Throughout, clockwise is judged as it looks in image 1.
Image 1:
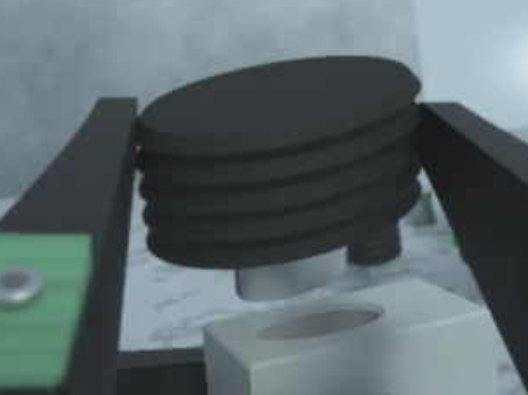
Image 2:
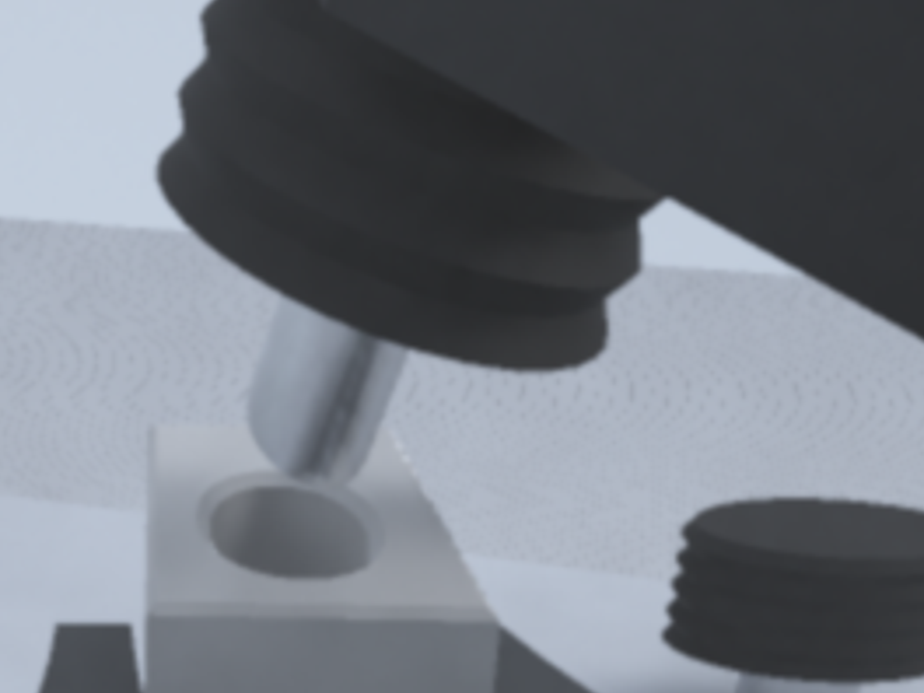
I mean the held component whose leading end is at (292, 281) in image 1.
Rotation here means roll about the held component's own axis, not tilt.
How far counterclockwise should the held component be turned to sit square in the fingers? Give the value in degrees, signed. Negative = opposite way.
-19
